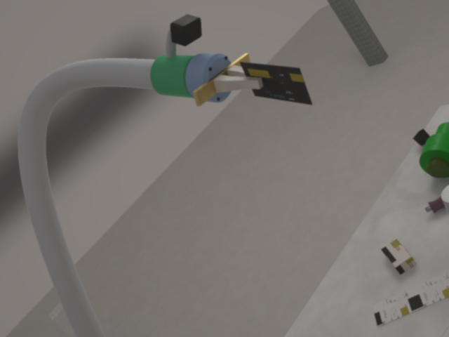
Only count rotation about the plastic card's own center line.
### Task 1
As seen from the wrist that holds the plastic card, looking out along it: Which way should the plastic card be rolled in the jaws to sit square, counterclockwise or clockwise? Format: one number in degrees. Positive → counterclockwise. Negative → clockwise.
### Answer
15.1

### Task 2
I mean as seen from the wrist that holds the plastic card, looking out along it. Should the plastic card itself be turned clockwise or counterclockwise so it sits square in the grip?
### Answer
counterclockwise

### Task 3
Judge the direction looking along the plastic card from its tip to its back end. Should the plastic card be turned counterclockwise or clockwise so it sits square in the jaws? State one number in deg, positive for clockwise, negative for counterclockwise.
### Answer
15.1
